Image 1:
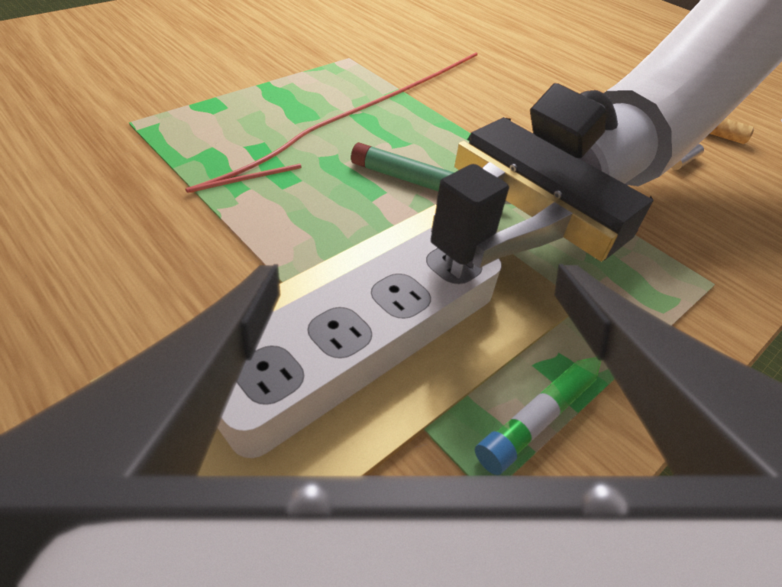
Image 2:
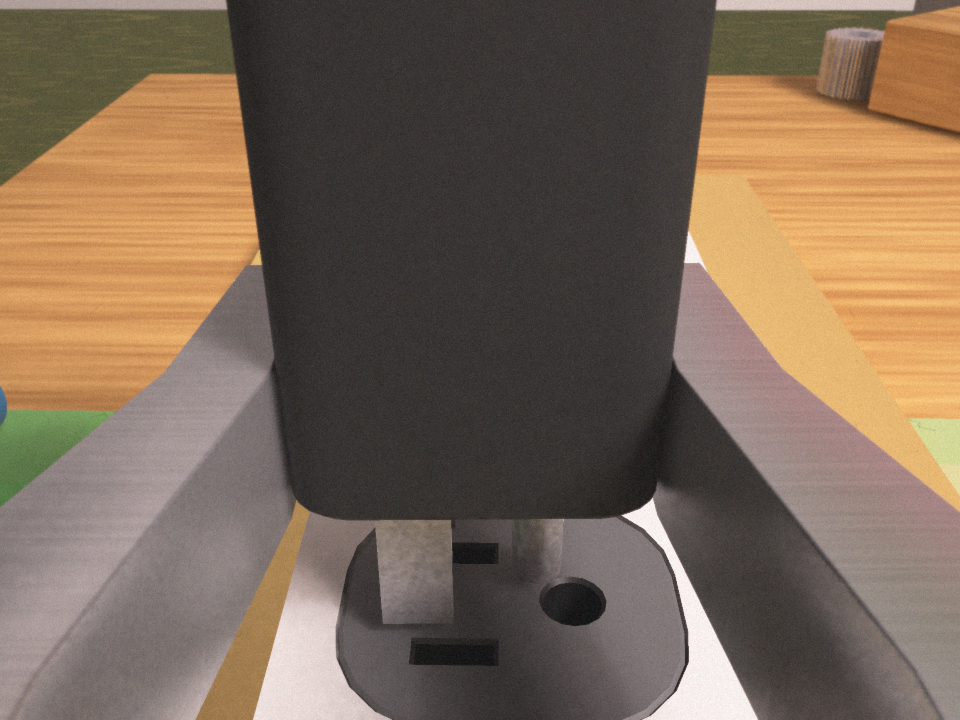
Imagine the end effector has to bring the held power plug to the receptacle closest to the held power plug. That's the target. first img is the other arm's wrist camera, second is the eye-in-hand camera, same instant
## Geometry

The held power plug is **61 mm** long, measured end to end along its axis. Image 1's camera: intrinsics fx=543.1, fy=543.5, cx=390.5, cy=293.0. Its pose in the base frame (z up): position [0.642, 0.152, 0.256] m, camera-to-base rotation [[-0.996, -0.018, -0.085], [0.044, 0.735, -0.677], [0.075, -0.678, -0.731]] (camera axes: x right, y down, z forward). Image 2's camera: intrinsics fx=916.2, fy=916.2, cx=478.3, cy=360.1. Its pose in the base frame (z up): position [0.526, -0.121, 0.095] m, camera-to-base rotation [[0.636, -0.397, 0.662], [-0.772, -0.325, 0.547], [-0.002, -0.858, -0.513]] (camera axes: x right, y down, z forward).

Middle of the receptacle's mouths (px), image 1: [454, 263]
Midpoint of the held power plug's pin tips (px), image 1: [456, 266]
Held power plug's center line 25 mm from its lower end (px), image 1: [463, 234]
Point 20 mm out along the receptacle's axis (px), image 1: [459, 238]
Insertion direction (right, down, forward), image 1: [-0.07, 0.68, 0.73]
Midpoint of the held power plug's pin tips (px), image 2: [475, 570]
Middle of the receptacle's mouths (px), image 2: [510, 599]
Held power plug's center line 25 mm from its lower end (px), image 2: [473, 345]
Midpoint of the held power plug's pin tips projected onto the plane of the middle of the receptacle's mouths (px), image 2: [475, 582]
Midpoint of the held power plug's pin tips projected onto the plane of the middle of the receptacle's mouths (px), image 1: [455, 268]
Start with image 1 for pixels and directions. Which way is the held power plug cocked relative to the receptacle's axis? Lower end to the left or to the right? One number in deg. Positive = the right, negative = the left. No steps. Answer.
0
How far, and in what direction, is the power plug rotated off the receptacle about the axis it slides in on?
2 degrees counterclockwise
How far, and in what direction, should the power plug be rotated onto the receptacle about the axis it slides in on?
2 degrees clockwise
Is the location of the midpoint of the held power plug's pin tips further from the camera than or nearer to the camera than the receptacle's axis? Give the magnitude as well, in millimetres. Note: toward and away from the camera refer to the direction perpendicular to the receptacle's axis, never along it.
3.8 mm nearer
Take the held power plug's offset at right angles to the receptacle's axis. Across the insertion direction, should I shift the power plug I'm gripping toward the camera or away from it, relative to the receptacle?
I should shift it away from the camera.
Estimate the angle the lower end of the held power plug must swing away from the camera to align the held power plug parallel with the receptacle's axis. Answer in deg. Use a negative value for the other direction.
0
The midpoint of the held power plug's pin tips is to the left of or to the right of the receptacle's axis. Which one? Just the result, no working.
Right
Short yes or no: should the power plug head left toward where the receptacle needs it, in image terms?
Yes
